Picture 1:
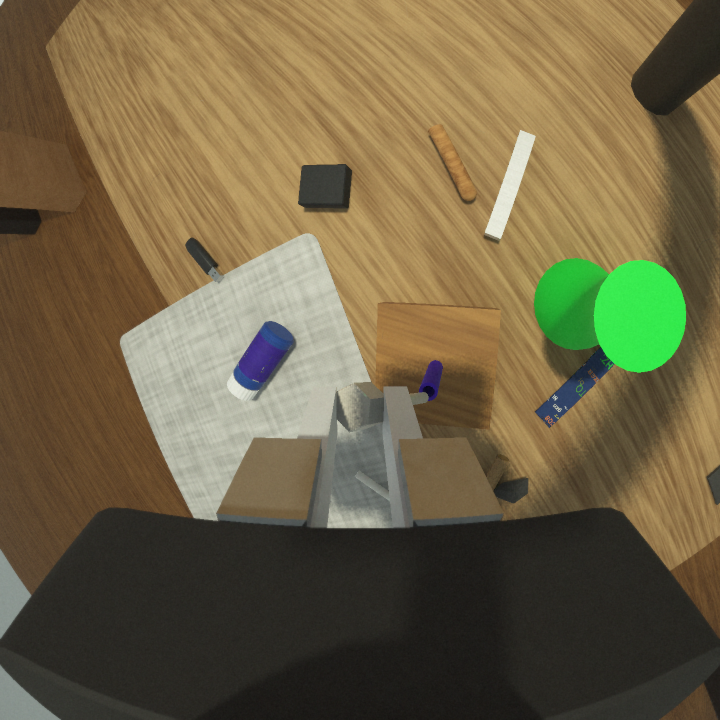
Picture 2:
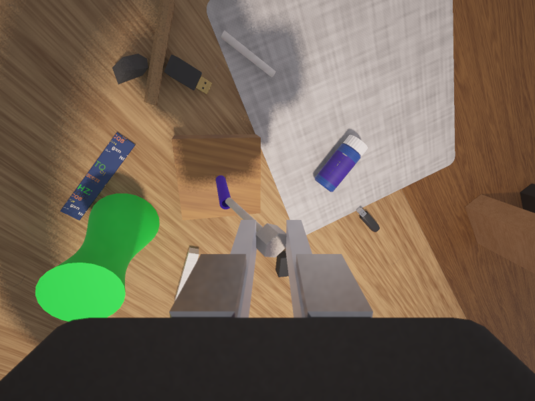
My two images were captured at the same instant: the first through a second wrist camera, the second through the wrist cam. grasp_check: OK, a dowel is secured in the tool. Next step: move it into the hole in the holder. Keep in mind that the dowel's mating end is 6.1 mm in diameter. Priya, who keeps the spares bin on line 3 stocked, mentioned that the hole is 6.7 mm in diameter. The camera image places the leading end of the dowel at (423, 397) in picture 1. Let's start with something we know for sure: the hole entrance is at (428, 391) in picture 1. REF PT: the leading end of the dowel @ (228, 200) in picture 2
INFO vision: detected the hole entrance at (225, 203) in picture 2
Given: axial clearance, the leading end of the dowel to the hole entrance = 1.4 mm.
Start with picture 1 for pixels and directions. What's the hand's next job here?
Swing the dowel's back end 25° right and 4° away from the camera, pivoting on its tip. Shift the dowel 1.5 mm right and 3.6 mm towards the camera. Then push it straight in.
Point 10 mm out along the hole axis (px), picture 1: (426, 396)
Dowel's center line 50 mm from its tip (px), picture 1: (371, 405)
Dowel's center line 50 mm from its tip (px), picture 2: (263, 233)
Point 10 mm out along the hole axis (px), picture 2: (227, 208)
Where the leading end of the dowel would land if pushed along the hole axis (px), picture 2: (228, 200)
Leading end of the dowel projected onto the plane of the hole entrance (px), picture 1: (423, 396)
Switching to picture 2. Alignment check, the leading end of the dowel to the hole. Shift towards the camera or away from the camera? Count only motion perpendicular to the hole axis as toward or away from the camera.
Away
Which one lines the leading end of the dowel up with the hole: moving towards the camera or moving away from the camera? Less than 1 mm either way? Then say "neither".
Away
